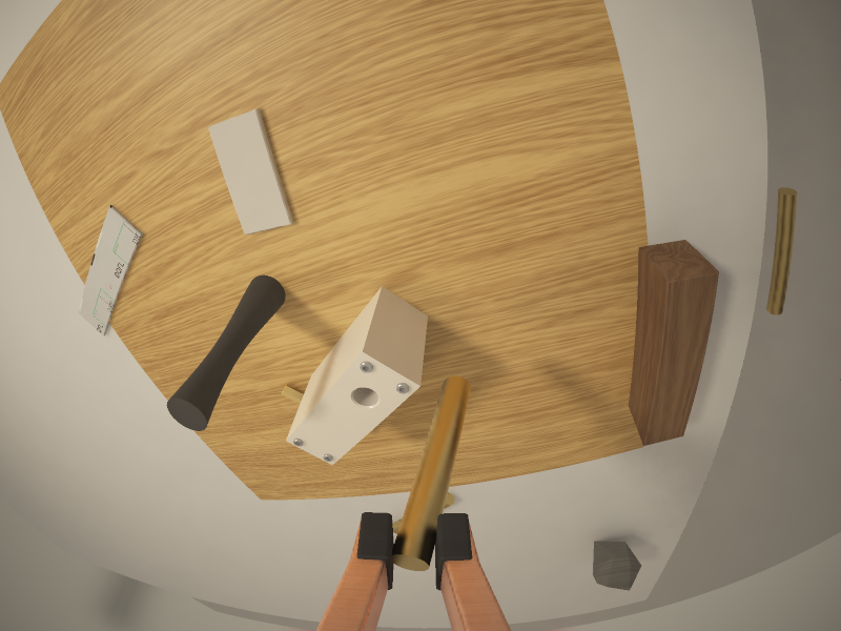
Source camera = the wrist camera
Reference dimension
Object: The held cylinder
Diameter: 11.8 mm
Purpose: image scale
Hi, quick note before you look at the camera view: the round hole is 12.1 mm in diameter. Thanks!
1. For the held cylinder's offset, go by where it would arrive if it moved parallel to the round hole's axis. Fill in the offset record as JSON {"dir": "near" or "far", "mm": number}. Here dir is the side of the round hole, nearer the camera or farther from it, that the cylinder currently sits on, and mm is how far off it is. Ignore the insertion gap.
{"dir": "near", "mm": 17.9}
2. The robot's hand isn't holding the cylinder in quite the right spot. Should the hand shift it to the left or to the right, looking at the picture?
It should shift it to the left.
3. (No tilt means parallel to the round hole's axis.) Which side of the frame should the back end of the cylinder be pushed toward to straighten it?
Right
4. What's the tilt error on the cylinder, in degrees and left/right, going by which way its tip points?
9° right
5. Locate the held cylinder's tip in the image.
[456, 386]
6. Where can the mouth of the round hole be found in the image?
[365, 398]
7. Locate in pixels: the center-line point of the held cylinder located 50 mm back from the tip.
[430, 486]
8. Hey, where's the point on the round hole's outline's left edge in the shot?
[352, 396]
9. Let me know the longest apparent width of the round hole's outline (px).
27 px
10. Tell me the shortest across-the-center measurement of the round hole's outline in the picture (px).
18 px
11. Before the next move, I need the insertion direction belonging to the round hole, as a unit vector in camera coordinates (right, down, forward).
[0.07, -0.56, 0.83]
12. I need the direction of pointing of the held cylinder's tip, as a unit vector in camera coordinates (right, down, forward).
[0.23, -0.53, 0.81]
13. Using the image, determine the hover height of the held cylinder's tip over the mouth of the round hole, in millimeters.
3.4 mm
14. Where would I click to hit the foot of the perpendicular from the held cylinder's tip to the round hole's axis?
[364, 403]
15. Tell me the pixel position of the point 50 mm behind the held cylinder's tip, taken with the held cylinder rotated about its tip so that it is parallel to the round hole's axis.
[455, 489]
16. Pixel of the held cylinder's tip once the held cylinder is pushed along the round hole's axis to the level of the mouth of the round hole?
[456, 381]
